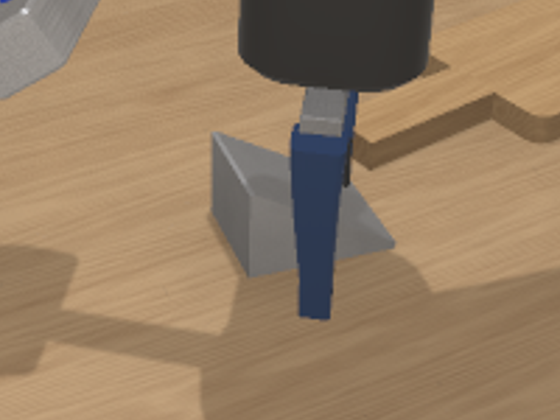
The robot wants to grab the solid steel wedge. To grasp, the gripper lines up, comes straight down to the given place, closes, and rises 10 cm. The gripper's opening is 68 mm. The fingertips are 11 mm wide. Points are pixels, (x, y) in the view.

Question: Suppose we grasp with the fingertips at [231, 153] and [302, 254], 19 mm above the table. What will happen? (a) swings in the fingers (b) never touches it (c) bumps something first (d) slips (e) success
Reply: e
